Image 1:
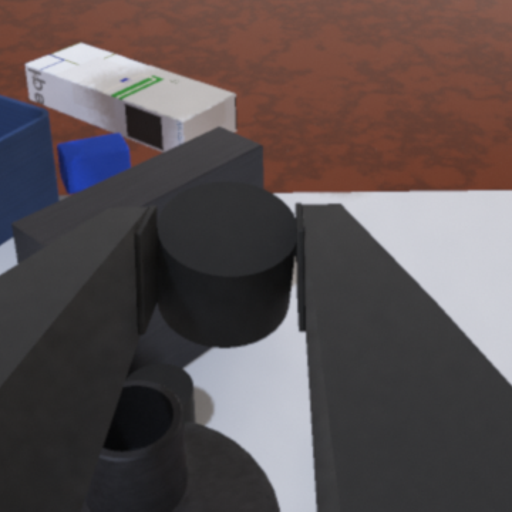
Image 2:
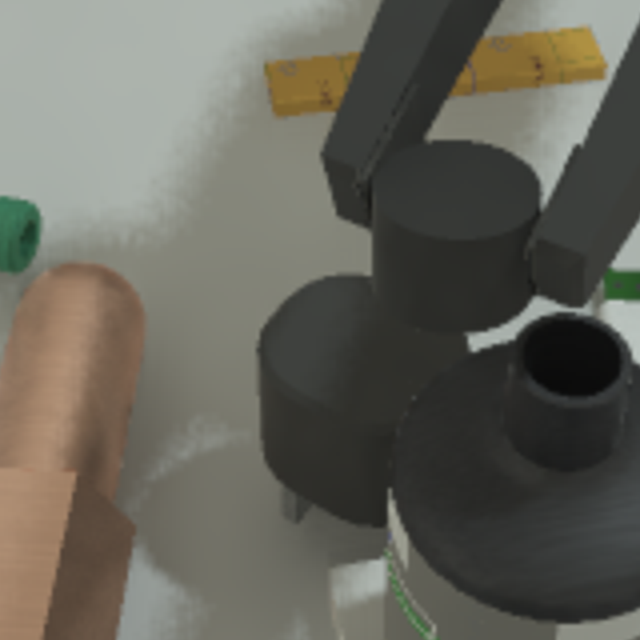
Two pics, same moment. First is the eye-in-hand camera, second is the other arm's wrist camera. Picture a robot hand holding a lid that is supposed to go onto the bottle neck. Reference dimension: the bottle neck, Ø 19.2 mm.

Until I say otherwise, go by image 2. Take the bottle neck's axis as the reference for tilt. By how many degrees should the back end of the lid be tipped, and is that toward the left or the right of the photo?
2°, toward the right.

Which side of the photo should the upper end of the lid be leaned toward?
The right.

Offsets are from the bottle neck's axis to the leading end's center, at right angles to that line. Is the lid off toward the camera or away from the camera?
toward the camera

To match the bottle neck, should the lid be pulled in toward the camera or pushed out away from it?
Pushed out

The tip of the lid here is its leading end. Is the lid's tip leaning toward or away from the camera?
It's leaning toward the camera.

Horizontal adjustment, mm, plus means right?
19.2 mm

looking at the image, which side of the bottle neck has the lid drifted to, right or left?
left
